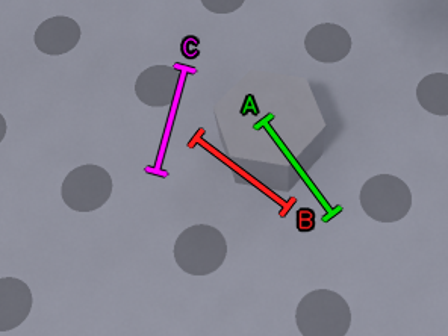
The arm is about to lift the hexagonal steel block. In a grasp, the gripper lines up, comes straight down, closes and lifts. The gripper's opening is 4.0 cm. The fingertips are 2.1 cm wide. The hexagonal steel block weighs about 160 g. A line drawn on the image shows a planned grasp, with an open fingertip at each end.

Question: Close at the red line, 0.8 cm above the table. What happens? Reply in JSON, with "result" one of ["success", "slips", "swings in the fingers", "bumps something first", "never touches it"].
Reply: {"result": "success"}
